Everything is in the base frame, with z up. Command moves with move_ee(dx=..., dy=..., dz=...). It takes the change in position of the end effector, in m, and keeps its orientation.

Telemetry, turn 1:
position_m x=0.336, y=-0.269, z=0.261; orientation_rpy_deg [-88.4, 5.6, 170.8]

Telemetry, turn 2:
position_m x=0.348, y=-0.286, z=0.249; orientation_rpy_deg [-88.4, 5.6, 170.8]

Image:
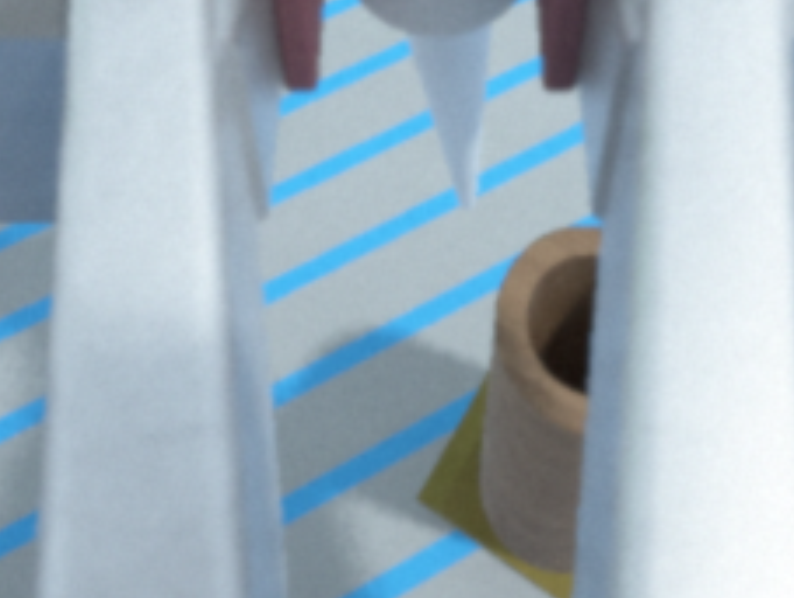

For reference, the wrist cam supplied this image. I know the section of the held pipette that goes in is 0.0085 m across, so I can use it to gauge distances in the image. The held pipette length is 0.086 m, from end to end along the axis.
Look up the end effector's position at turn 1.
x=0.336, y=-0.269, z=0.261

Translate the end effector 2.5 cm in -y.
move_ee(dx=0.000, dy=-0.025, dz=0.000)
